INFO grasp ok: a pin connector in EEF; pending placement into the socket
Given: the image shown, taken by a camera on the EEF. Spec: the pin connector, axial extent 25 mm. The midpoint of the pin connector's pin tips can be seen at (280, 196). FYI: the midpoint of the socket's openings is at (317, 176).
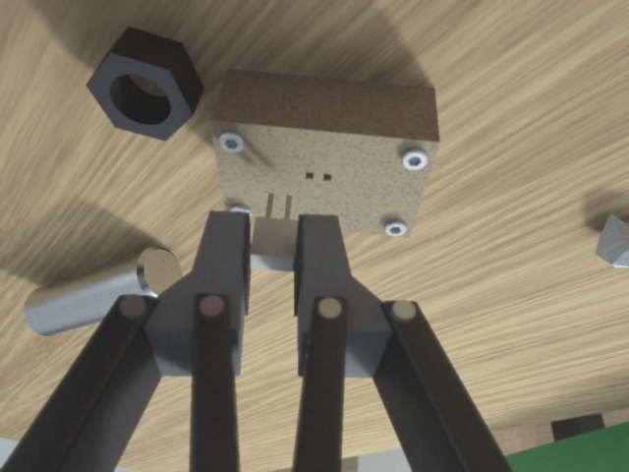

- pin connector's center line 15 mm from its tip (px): (275, 234)
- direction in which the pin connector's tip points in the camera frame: [0.04, -0.74, 0.68]
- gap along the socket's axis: 5.4 mm
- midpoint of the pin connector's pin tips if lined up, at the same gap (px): (316, 190)
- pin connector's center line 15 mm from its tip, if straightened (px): (272, 237)
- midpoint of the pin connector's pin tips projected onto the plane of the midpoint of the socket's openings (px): (282, 182)
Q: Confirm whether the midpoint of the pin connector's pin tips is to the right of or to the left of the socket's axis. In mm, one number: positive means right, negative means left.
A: -9.7
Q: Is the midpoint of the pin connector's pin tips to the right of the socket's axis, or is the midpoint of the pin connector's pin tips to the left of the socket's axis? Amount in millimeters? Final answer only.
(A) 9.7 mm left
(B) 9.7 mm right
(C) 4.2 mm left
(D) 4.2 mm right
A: A
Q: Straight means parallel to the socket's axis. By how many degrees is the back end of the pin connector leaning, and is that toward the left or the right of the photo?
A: 3°, toward the right.
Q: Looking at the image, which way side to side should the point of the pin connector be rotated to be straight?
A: Right
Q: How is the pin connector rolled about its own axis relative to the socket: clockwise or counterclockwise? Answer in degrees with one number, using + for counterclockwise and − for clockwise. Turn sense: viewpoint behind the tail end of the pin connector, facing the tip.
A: -2
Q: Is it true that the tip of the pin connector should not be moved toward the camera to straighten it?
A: No
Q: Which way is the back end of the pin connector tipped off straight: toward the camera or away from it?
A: The back end is tipped toward the camera.
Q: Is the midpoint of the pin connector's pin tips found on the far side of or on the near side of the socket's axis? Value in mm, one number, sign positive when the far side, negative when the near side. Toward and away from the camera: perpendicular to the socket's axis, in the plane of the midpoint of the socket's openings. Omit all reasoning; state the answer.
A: 4.6
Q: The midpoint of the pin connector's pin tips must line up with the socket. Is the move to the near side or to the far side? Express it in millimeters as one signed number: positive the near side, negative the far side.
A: 4.6
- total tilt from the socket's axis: 6°
